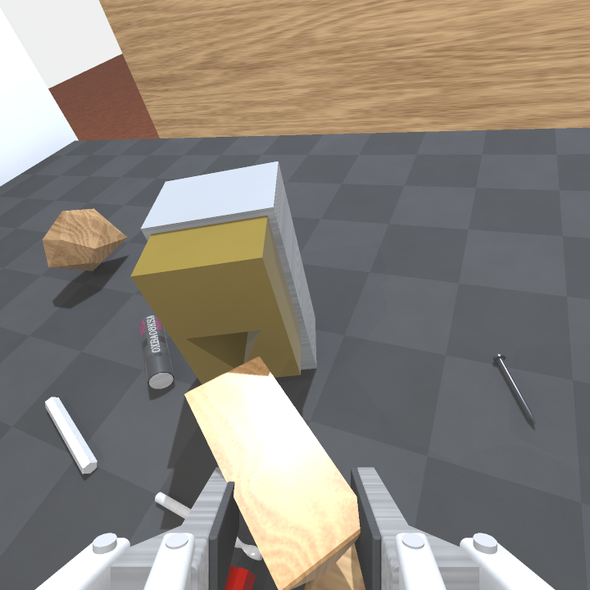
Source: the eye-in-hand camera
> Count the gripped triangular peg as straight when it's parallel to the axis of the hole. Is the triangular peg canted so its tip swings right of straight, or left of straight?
Left

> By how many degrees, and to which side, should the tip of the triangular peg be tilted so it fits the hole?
33° to the right

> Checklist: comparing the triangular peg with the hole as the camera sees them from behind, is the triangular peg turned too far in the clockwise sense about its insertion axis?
Yes

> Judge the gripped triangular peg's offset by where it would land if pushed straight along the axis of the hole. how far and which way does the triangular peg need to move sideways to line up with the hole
0.9 mm left

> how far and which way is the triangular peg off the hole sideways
0.9 mm right

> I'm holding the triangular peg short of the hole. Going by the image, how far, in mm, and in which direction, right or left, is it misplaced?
0.9 mm, right
